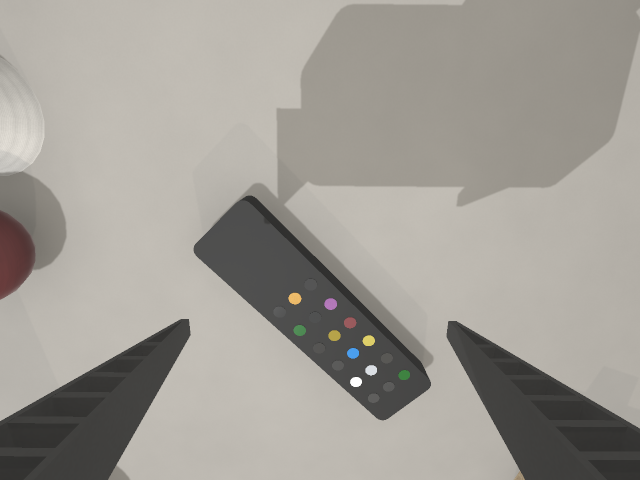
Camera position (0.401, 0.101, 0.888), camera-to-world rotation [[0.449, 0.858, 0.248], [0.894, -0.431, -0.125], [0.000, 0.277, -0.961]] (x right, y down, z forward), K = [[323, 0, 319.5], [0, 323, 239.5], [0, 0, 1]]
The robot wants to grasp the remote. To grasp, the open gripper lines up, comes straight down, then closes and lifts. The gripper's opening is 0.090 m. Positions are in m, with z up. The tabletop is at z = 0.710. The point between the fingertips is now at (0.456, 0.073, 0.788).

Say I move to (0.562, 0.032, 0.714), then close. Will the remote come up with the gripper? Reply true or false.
false

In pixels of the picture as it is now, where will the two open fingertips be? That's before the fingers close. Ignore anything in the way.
(268, 418) and (402, 418)
